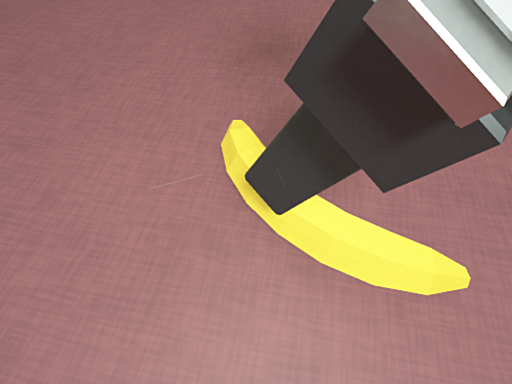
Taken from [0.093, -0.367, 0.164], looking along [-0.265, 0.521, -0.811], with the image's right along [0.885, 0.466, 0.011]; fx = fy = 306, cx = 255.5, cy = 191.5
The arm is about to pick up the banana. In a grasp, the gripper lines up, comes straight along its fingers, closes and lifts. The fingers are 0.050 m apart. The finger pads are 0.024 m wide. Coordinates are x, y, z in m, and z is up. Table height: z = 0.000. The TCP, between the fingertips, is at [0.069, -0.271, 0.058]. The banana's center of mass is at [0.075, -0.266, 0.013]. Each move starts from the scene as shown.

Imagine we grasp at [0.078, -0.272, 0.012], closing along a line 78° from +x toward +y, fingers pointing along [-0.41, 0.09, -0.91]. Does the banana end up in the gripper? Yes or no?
Yes

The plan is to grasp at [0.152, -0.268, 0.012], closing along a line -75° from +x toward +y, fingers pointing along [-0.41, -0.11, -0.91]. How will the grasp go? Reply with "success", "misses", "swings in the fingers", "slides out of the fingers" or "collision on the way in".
slides out of the fingers

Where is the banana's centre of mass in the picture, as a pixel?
[306, 206]

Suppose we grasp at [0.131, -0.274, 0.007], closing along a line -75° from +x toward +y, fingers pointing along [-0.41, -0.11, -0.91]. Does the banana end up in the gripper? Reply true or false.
true
